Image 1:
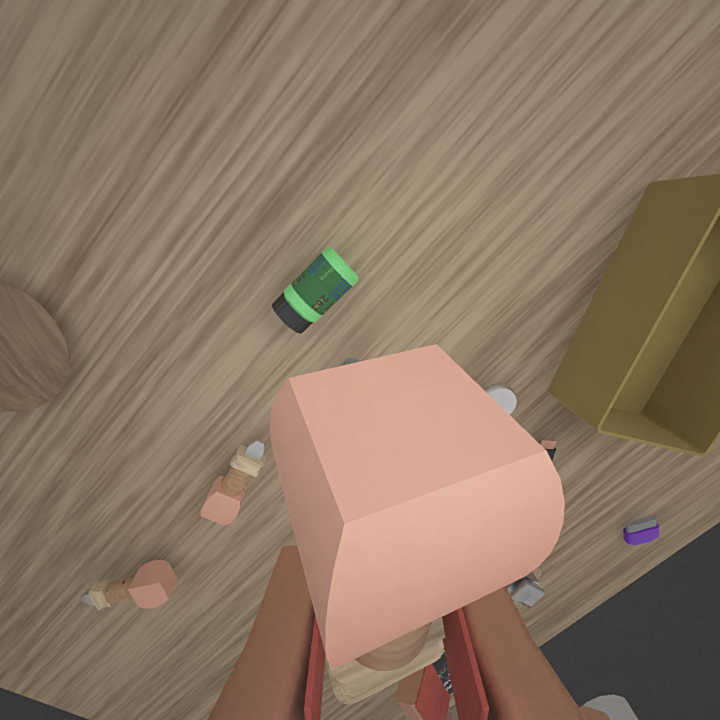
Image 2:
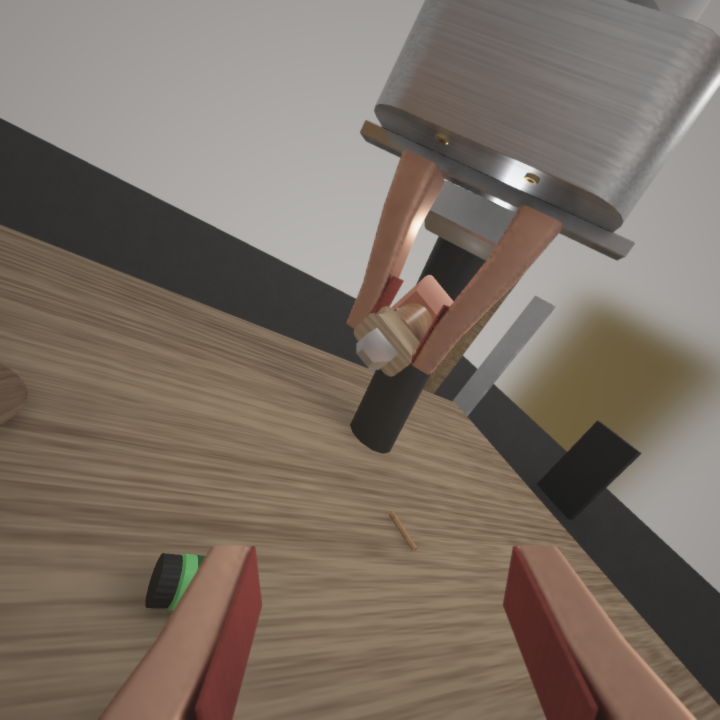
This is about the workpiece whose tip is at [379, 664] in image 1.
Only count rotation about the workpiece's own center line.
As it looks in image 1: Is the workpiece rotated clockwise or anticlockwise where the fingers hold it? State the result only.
Anticlockwise
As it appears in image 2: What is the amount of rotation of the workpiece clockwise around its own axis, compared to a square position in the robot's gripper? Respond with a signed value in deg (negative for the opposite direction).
21
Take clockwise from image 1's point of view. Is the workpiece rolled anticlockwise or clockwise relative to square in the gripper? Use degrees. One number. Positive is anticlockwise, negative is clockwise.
21
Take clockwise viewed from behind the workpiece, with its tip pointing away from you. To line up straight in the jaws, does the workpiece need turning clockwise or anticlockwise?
Clockwise
